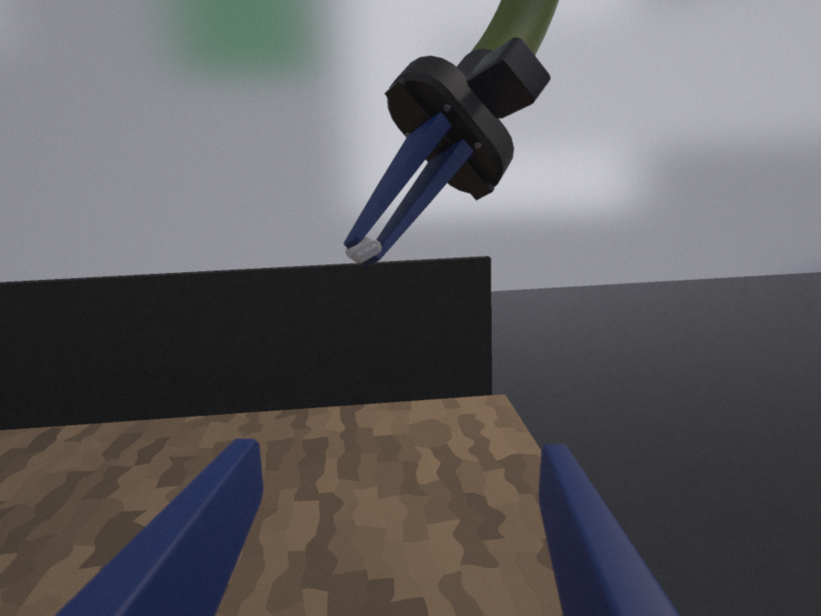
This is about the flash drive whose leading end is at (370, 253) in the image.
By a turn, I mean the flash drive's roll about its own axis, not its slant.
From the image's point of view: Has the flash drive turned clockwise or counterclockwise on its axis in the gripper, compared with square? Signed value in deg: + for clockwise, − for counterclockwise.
16
